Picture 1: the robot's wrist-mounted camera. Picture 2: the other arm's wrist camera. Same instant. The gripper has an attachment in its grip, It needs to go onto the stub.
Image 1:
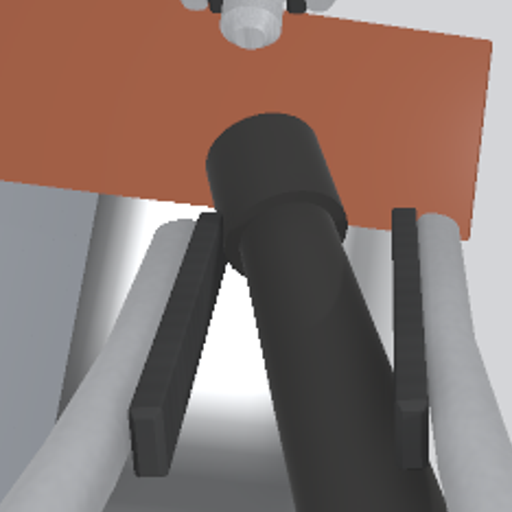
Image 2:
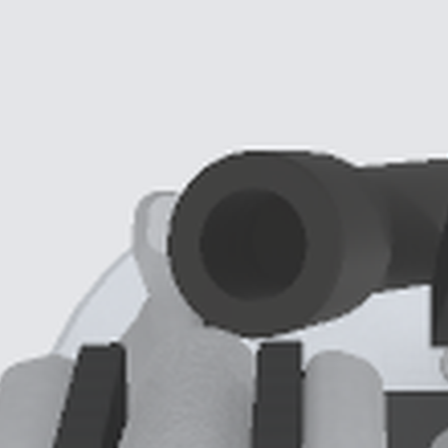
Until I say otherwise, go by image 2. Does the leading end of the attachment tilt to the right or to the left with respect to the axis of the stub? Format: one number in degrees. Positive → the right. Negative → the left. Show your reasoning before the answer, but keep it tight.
Leading end at (252, 244)
30 mm back along its center line: (382, 227)
If it were straight, that would be at (270, 148)
The difference has a component of 124.9 px to the right
At about 13.05 px/mm, that's 124.9 / 13.05 = 9.6 mm
Its rear end leans asin(9.6 / 30) = 19° that way, so its leading end points to the left
Answer: -19
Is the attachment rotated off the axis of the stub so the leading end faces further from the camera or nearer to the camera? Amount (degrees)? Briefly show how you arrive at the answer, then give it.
Leading end at (252, 244)
30 mm back along its center line: (382, 227)
If it were straight, that would be at (270, 148)
The difference has a component of 50.3 px further from the camera
At about 12.85 px/mm, that's 50.3 / 12.85 = 3.9 mm
Its rear end leans asin(3.9 / 30) = 7° that way, so its leading end points nearer to the camera
Answer: 7° nearer
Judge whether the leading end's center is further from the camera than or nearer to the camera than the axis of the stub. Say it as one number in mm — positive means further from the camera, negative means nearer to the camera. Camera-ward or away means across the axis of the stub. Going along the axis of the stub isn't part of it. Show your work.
Image 2: leading end at (252, 244), stub at (205, 377)
Image 1: leading end at (262, 155), stub at (249, 38)
Let g be the gap along the axis, d the offset away from image 2's camera, and s the offset to the right in image 2
s ≈ 1.1 mm
In image 2 it looks 8.2 mm out along the axis: 0.32 g - 0.95 d + 0.02 s = 8.2
In image 1 it looks 11.5 mm out along the axis: 0.74 g - 0.63 d - 0.24 s = 11.5
Solving: g = 12.0 mm, d = -4.6 mm
Answer: -4.6
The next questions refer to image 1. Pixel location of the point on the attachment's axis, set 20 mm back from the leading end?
(309, 310)
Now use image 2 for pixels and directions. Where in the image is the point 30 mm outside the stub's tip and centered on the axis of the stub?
(236, 241)
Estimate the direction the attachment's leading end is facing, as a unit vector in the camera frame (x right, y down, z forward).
[-0.27, -0.09, -0.96]
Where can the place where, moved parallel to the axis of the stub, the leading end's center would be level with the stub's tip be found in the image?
(242, 300)
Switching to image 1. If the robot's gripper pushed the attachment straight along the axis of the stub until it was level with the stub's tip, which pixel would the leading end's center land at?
(271, 65)
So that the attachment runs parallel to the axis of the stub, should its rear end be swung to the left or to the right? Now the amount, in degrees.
15° left
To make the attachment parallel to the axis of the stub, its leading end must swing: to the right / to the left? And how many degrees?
15° right
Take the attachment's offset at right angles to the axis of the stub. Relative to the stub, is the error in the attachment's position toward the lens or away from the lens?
Away from the lens
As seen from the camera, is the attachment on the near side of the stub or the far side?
far
